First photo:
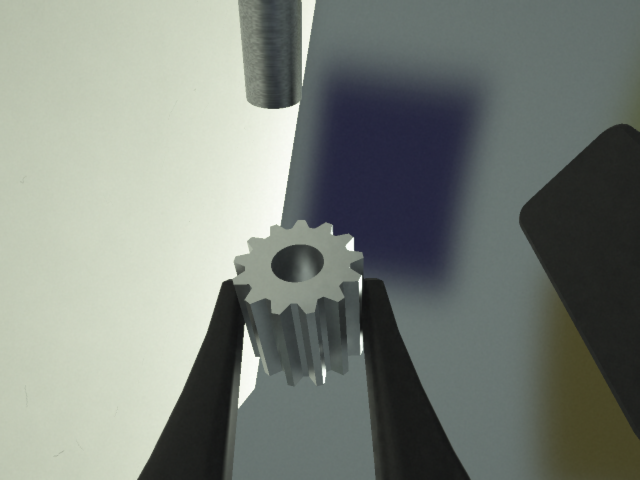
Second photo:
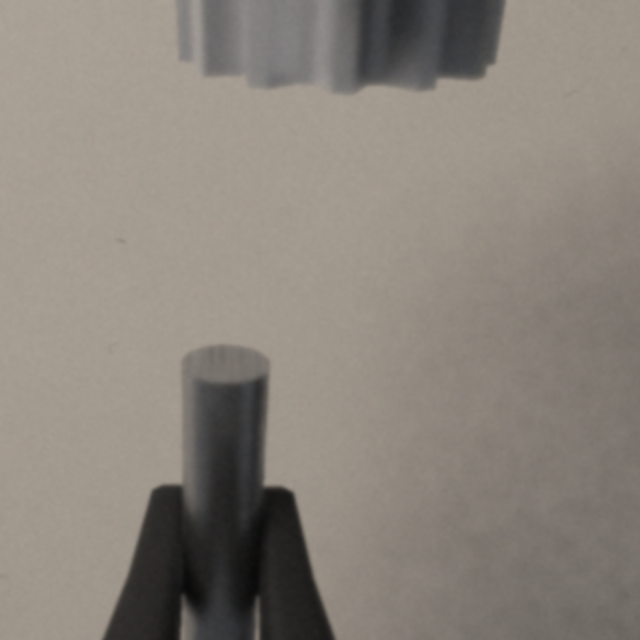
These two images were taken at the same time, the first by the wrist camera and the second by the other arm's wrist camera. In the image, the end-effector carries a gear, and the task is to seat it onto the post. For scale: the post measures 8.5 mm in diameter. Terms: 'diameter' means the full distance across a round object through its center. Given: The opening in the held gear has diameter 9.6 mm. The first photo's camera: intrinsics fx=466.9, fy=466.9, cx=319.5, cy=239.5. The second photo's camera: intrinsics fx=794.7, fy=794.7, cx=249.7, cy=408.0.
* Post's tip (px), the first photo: (274, 96)
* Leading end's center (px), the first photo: (297, 262)
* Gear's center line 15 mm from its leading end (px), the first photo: (305, 314)
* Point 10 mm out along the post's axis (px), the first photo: (276, 154)
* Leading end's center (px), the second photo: (334, 57)
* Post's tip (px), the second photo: (225, 363)
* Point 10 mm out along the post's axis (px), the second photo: (228, 263)
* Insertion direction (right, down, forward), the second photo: [-0.03, 0.87, 0.48]
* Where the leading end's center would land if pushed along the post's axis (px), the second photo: (309, 380)
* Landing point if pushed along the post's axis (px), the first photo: (295, 120)

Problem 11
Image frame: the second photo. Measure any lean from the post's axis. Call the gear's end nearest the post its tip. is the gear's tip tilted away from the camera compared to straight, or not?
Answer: yes

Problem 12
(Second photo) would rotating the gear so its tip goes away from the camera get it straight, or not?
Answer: no

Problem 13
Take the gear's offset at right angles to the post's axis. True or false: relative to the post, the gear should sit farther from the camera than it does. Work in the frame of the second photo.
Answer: True

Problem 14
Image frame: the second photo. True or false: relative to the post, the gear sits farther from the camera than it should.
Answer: False

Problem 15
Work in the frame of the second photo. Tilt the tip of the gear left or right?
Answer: Left
